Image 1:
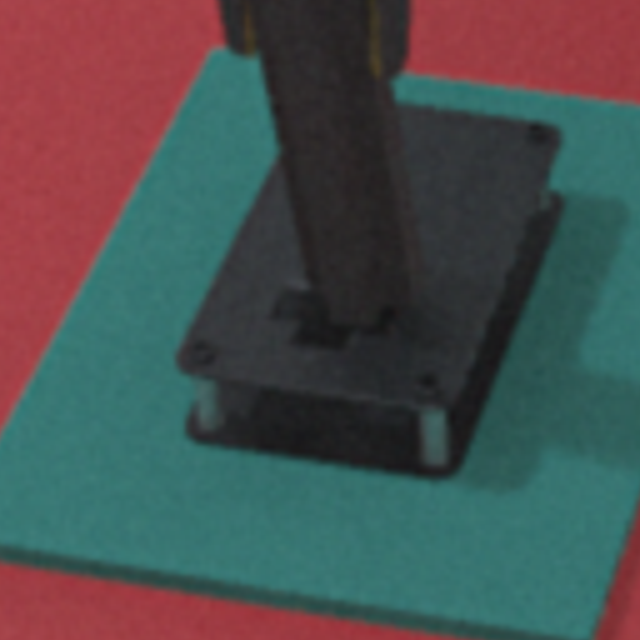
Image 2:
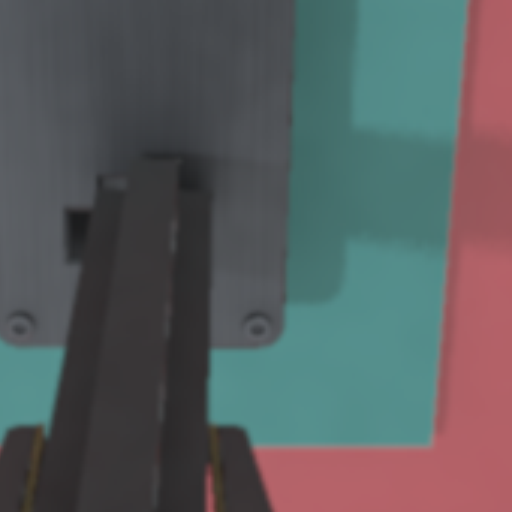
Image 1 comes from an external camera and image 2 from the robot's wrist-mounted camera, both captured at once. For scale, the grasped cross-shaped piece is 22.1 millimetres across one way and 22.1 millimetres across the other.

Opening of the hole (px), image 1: (336, 308)
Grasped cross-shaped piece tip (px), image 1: (368, 286)
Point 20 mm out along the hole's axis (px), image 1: (329, 230)
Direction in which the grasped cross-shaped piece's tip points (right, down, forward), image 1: [0.07, 0.62, 0.78]
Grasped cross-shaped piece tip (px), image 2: (154, 210)
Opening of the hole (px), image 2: (129, 236)
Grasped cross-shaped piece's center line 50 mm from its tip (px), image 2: (137, 376)
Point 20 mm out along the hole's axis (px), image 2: (125, 283)
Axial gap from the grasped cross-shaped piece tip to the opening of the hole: 1.7 mm
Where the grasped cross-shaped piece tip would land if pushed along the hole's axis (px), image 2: (154, 207)
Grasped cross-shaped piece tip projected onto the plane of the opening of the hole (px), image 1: (368, 292)
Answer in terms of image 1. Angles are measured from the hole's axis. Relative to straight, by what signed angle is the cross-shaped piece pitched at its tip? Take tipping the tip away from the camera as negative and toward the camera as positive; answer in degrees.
-5.8°
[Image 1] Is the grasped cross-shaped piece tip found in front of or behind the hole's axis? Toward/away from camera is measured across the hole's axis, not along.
Behind
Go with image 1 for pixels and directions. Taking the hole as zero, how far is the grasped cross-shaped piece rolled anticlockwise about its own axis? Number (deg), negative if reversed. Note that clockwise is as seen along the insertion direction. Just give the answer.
-0.2
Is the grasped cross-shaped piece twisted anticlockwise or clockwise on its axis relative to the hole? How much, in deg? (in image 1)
Clockwise, 0.2°
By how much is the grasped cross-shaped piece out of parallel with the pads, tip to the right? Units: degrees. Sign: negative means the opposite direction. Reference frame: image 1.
3.1
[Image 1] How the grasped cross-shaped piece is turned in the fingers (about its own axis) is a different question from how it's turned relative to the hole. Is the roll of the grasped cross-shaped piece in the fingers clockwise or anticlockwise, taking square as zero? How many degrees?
Anticlockwise, 0.3°
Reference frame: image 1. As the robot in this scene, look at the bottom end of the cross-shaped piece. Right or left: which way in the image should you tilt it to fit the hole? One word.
left
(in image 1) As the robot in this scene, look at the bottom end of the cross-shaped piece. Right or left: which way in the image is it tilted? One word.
right
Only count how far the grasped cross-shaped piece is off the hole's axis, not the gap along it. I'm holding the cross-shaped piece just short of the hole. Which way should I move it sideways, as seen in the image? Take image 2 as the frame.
Left.
